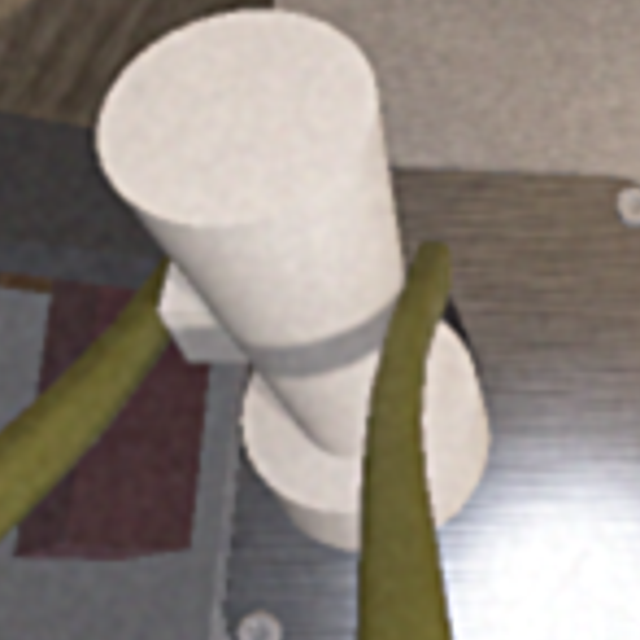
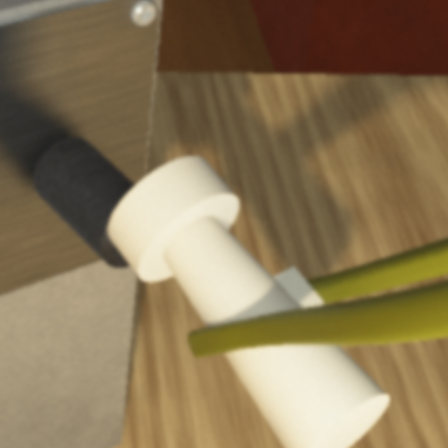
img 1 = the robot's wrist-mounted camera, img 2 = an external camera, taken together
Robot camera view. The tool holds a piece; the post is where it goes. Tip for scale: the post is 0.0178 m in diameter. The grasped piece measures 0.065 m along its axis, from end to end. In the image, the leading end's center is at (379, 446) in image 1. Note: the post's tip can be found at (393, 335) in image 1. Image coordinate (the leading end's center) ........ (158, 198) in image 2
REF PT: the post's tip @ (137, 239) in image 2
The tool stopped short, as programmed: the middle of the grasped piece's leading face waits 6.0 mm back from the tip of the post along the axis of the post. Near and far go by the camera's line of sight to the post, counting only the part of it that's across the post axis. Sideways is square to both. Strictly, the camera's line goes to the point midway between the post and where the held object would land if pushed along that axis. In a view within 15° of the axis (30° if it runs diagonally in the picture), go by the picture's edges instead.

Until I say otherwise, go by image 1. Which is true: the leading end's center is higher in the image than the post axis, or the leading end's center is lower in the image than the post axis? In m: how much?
0.0150 m lower

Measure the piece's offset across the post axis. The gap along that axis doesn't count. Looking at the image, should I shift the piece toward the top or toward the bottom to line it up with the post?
Shift it toward the top of the image.

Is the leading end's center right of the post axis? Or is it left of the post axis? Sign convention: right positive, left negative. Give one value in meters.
-0.0002

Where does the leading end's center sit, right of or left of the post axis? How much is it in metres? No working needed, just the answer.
0.0002 m left

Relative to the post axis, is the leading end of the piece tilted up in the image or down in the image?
Down

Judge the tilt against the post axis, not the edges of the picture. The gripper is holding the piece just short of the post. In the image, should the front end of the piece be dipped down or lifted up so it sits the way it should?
up

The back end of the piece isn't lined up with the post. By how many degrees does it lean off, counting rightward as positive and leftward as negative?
-4°
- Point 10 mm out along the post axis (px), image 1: (383, 319)
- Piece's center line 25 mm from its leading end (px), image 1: (336, 345)
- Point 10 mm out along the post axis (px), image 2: (162, 263)
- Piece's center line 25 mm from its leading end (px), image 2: (225, 284)
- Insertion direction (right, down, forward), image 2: [-0.57, -0.41, 0.71]
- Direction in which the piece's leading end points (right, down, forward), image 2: [-0.58, -0.65, 0.50]
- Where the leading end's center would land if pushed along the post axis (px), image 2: (142, 185)
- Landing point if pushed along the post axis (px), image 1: (385, 452)

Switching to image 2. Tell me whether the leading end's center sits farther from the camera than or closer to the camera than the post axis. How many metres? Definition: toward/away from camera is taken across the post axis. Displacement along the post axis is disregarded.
0.0115 m closer
